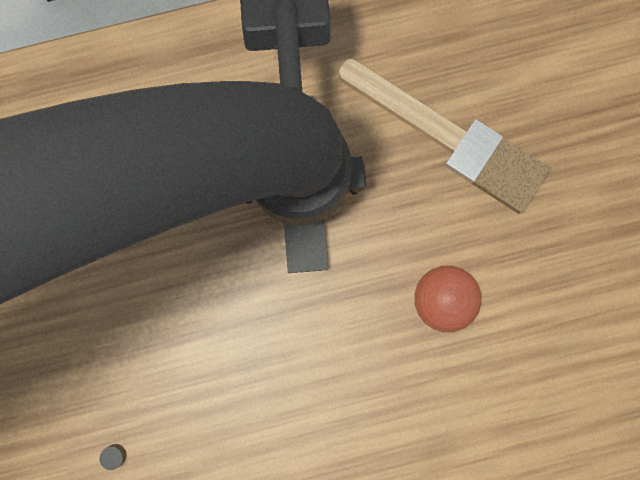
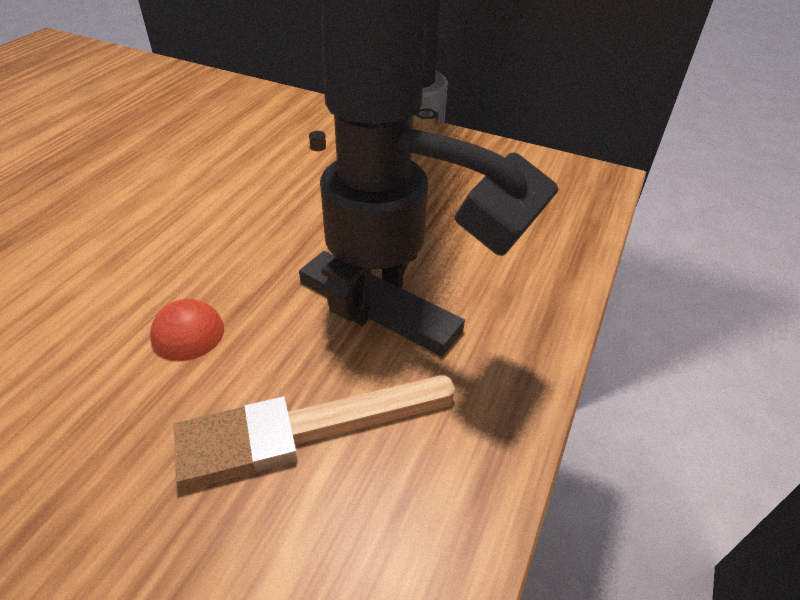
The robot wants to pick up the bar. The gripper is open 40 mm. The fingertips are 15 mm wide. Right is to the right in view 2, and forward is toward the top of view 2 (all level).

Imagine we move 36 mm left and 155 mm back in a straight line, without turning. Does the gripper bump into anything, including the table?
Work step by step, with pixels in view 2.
Path of the gripper's tip: (375, 301) to (308, 477)
Height above the table: 3 mm to 3 mm
After 4 mm, a finger hits the bar at (380, 278).
Answer: Yes.
